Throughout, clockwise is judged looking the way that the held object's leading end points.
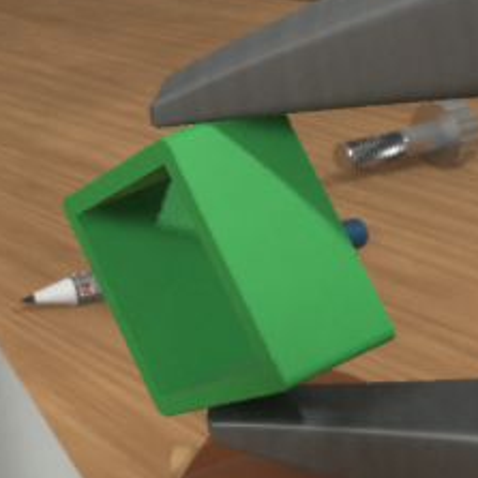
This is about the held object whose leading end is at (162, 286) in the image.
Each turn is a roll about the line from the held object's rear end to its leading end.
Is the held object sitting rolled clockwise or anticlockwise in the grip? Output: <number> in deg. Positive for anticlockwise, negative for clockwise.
-29

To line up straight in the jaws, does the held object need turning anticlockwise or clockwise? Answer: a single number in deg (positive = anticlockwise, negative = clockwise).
29
